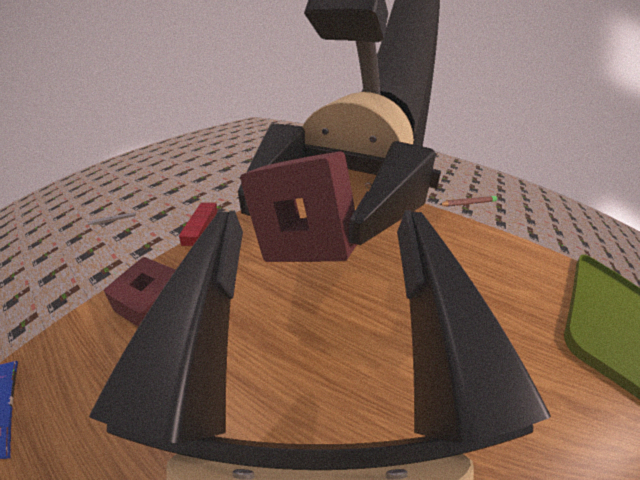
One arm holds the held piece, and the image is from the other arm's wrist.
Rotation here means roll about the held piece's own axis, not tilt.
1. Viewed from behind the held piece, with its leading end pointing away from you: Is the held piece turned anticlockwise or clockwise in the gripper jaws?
clockwise
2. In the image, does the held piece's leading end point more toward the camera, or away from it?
toward
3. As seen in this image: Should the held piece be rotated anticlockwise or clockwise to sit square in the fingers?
clockwise
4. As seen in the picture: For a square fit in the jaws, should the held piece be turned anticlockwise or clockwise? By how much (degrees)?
19° clockwise
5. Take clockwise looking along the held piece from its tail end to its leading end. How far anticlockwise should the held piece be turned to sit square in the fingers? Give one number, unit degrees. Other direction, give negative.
+19
